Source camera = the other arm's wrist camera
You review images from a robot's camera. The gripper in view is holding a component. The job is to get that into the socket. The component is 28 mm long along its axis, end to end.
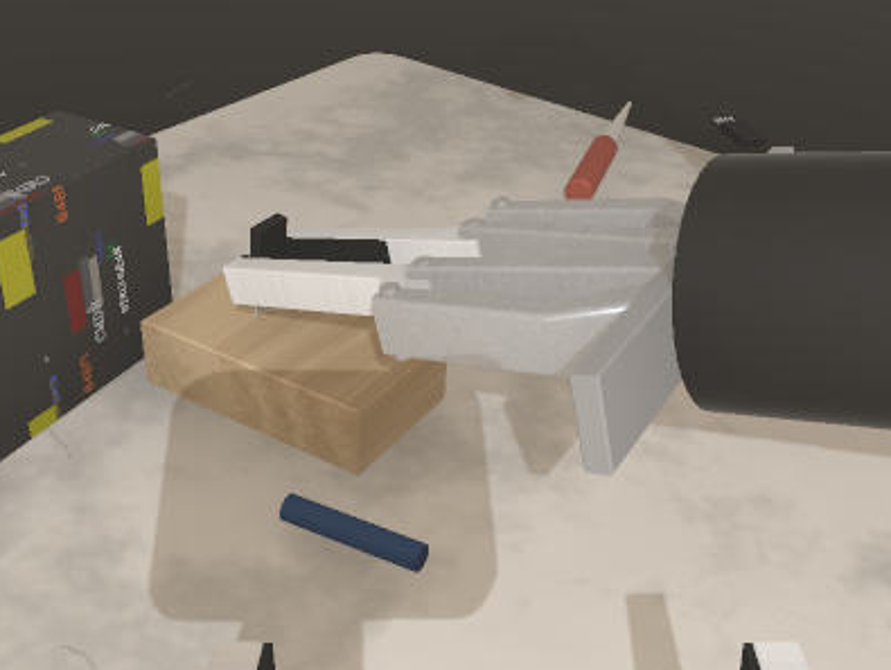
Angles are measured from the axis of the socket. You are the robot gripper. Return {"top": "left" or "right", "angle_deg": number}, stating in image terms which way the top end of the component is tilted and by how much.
{"top": "right", "angle_deg": 5}
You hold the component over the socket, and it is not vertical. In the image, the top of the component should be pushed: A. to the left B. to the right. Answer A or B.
A
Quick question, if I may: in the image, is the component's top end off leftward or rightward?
It is off 5° rightward.
